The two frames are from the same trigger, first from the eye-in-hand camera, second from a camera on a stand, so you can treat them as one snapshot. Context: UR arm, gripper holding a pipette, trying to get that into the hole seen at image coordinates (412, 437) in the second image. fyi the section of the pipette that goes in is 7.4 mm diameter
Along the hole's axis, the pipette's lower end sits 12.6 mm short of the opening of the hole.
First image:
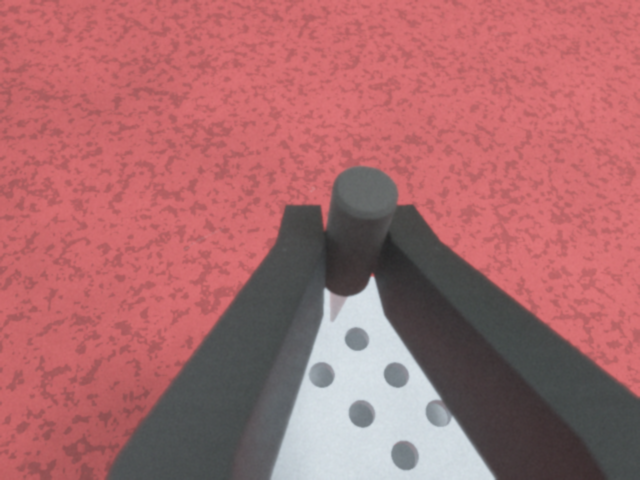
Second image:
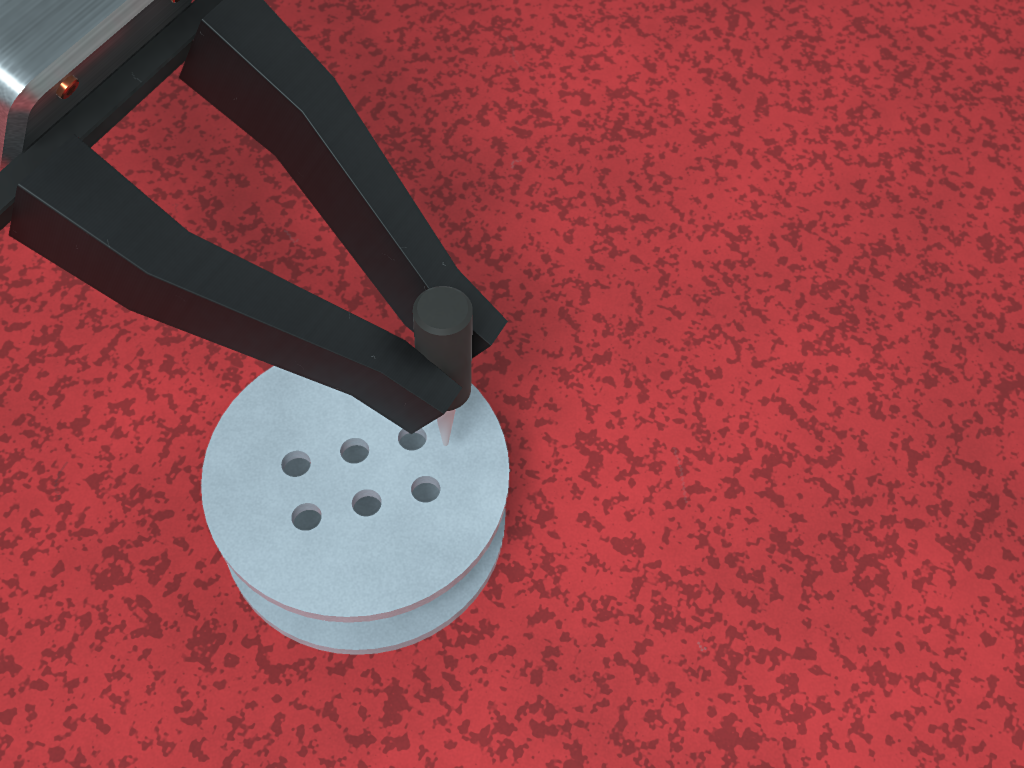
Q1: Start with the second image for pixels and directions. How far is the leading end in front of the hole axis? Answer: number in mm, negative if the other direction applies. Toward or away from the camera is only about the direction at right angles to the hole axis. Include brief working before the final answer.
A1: The second image: leading end at (445, 443), hole at (412, 437)
The first image: leading end at (332, 319), hole at (321, 374)
Let g be the gap along the axis, d the offset away from the second image's camera, and s the offset to the right in the second image
s ≈ 9.0 mm
In the second image it looks -2.3 mm out along the axis: 0.47 g + 0.88 d - 0.03 s = -2.3
In the first image it looks 16.0 mm out along the axis: 0.31 g - 0.74 d + 0.6 s = 16.0
Solving: g = 12.6 mm, d = -9.0 mm
=> 9.0
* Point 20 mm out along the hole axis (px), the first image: (328, 352)
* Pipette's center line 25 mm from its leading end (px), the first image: (342, 280)
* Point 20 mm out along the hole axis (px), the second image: (409, 402)
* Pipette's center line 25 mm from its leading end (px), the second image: (444, 396)
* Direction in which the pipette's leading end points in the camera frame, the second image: [-0.04, 0.51, 0.86]
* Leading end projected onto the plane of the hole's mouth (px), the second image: (446, 464)
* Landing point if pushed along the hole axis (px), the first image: (328, 335)
